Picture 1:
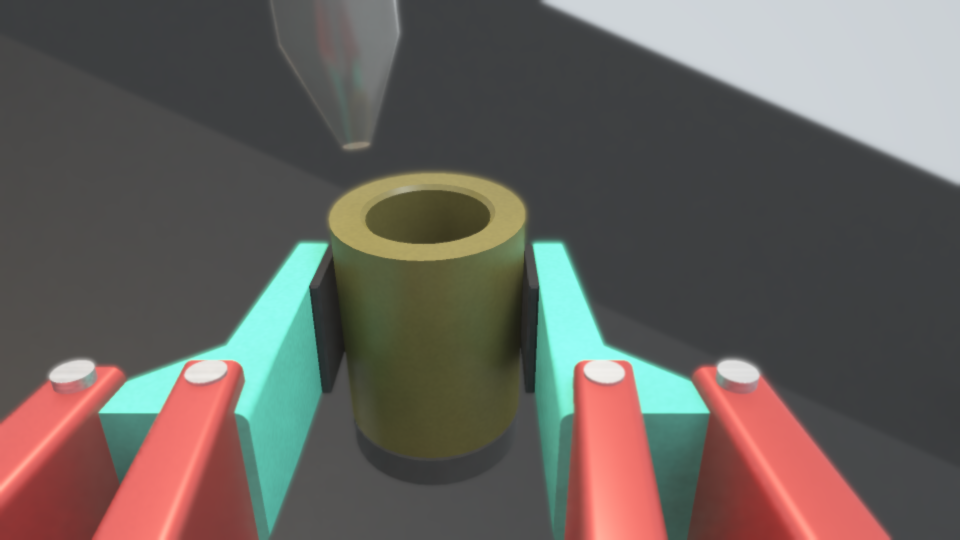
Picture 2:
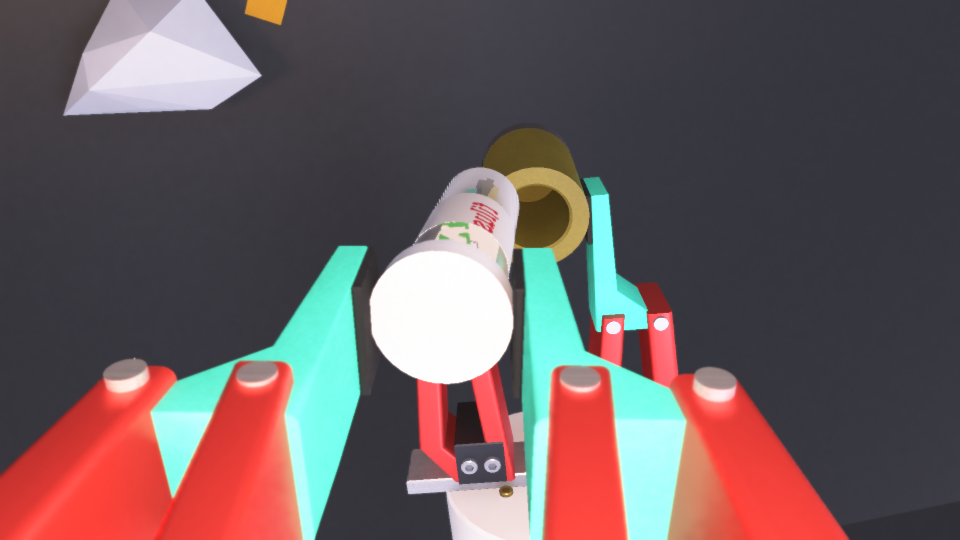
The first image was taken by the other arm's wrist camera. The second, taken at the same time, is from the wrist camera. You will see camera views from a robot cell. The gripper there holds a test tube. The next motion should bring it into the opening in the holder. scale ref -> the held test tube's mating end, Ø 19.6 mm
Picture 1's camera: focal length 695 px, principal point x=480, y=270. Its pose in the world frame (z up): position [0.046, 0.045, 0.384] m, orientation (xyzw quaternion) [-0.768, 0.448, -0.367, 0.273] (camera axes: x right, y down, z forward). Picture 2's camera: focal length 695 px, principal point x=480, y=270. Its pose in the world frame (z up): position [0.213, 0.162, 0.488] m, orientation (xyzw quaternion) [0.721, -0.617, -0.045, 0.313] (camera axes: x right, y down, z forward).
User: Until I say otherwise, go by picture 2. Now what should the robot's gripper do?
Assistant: Swing the test tube's rear end 4.5° to the right and 6.9° further from the camera, pivoting on its tip. Move the test tube 12.9 mm to the right and 13.2 mm further from the camera. Then guide it straight in.
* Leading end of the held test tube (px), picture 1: x=356, y=145
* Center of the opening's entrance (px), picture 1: x=427, y=211
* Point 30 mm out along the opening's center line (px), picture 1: x=419, y=17
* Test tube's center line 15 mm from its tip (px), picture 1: x=342, y=55
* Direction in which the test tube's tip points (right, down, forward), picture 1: [0.08, 0.91, 0.41]
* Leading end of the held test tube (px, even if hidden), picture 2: x=486, y=188
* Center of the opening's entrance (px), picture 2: x=535, y=218
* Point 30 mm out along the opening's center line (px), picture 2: x=542, y=265
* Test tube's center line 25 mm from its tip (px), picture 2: x=477, y=214
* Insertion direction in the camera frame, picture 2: [0.01, -0.46, 0.89]
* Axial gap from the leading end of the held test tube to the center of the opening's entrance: 6.2 mm
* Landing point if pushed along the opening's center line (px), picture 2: x=486, y=180
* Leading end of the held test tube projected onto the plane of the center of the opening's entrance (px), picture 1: x=359, y=178

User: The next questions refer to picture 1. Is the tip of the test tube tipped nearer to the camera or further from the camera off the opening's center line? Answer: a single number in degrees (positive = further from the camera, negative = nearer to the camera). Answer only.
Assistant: -7.4

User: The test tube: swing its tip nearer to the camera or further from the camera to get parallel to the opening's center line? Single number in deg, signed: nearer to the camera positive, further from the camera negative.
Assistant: -7.4
